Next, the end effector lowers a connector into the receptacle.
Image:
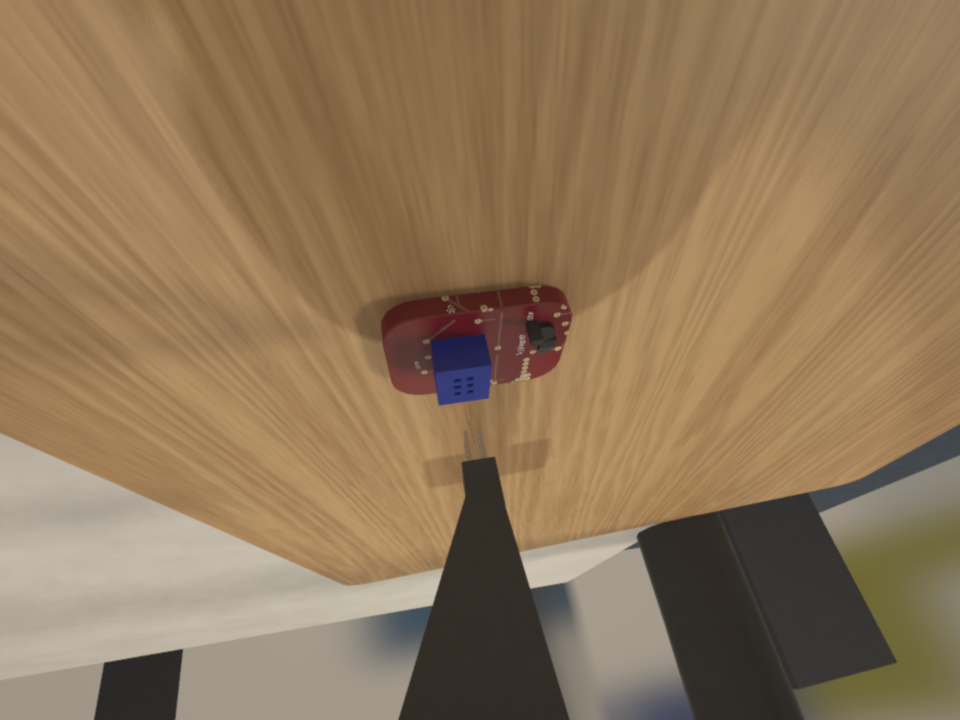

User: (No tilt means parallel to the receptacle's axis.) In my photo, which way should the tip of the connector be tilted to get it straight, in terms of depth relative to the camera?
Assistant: Toward the camera
